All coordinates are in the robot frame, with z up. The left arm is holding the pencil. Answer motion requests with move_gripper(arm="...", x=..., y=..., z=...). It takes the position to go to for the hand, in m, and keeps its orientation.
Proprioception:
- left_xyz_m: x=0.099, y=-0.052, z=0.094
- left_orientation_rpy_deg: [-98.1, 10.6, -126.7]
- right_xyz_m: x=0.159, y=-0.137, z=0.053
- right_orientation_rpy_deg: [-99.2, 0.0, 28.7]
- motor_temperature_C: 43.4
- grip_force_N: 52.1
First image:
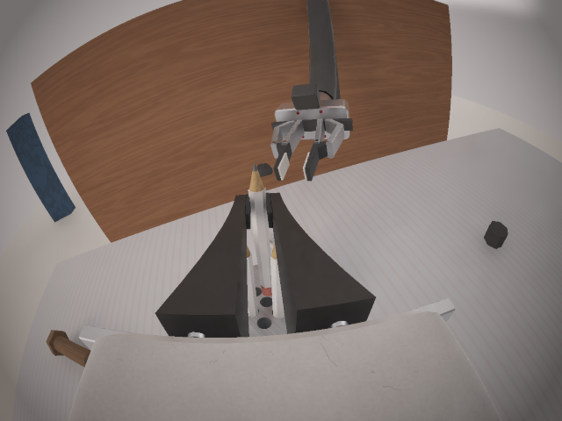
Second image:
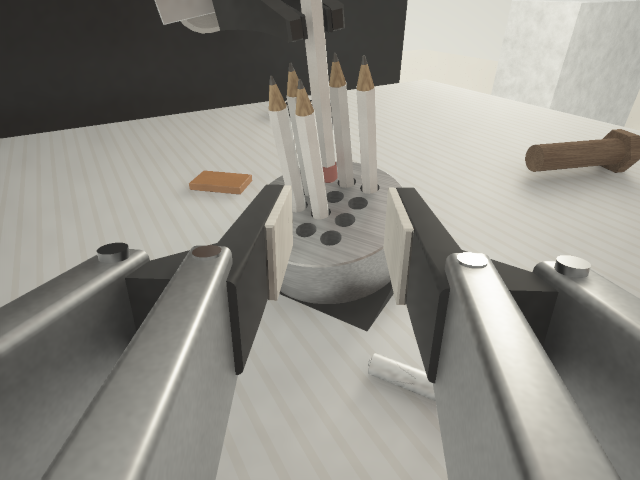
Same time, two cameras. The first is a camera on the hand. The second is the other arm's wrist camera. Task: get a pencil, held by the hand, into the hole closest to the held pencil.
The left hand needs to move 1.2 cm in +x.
move_gripper(arm="left", x=0.111, y=-0.052, z=0.094)
